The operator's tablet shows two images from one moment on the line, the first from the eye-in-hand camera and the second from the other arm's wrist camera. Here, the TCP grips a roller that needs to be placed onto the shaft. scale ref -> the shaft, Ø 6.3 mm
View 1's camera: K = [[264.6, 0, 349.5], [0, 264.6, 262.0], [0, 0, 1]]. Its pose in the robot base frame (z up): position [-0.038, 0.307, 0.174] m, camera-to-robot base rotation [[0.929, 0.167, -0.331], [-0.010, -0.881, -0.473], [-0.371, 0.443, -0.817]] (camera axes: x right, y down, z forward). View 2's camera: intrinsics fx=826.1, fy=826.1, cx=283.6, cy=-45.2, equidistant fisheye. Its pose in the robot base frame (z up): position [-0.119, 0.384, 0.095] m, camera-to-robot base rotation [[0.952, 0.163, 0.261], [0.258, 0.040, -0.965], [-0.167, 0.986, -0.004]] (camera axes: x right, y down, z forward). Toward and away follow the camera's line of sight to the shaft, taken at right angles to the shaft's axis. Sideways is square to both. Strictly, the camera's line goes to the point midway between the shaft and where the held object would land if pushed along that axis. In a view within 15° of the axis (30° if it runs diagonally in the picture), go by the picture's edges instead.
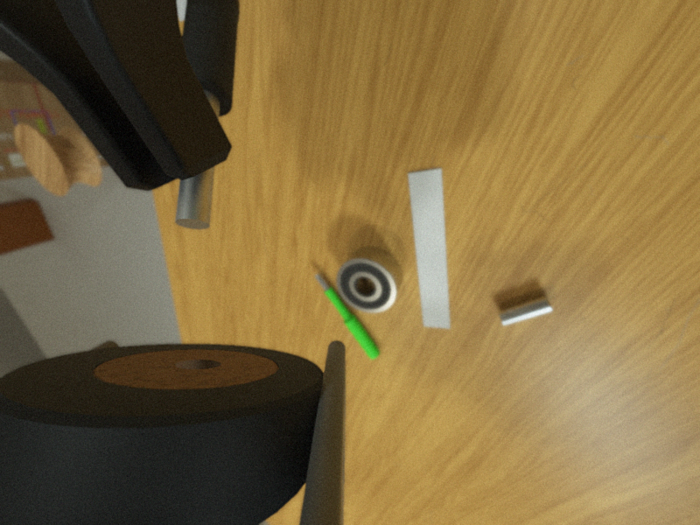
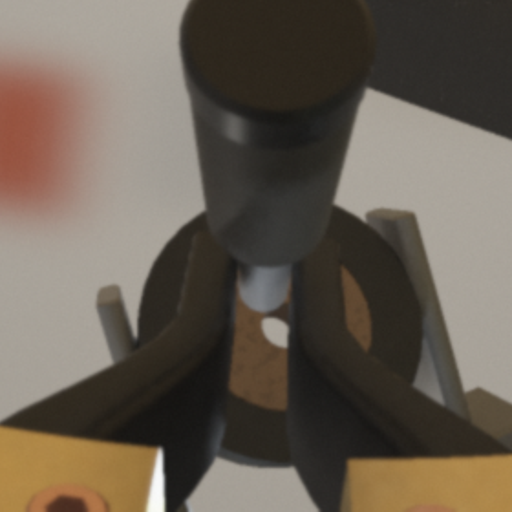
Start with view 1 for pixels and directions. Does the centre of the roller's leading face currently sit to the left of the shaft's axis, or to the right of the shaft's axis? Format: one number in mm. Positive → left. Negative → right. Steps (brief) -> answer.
Leading end at [198, 364], shaft at [192, 224]
Gap along the axis ≈ 27.7 mm
Pushed straight on, it lands at [210, 222]
Its miss has a component of 17.3 px right
Scale that way ≈ 5.53 px/mm
Offset = 17.3 / 5.53 = 3.1 mm
Answer: -3.1
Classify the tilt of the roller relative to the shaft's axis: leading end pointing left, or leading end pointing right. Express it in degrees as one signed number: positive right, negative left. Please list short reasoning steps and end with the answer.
Leading end at [198, 364]
10 mm back along its center line: [188, 422]
If it were straight, that would be at [193, 424]
The difference has a component of 5.8 px left
At about 6.68 px/mm, that's 5.8 / 6.68 = 0.9 mm
Its tail end leans asin(0.9 / 10) = 5° that way, so its leading end points right
Answer: +5
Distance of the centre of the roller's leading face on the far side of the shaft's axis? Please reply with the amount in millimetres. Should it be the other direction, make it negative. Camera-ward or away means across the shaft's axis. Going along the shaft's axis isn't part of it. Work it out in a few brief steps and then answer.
View 1: leading end at [198, 364], shaft at [192, 224]
View 2: leading end at [285, 324], shaft at [263, 288]
Let g be the gap along the axis, d the offset away from view 1's camera, and s the offset to the right in view 1
s ≈ 3.1 mm
In view 1 it looks 25.4 mm out along the axis: 0.94 g + 0.33 d - 0.01 s = 25.4
In view 2 it looks 3.8 mm across the axis (right is positive): -0.78 d + 0.62 s = 3.8
Solving: g = 27.9 mm, d = -2.4 mm
Answer: -2.4
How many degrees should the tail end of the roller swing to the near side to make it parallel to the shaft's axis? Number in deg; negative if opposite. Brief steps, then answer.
If it were straight, the roller would be seen about 96° from end-on
It's seen about 103° from end-on
Its tail end leans 103 - 96 = 7° to the far side, so its leading end points to the near side
Answer: +7
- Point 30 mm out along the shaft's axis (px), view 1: [178, 377]
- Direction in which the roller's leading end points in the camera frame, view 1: [0.10, -0.98, 0.16]
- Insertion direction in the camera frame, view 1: [-0.04, -0.97, 0.22]
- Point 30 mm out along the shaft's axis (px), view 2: [261, 331]
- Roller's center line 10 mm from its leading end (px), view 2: [274, 335]
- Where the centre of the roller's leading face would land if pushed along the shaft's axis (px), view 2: [293, 283]
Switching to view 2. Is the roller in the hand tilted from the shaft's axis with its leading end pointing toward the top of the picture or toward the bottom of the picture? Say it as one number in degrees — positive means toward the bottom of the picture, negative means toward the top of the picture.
+1
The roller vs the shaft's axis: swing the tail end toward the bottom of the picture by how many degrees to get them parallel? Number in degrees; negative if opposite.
+1
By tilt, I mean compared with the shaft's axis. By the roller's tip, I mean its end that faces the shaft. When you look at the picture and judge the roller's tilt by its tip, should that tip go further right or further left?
The tip should go further left.
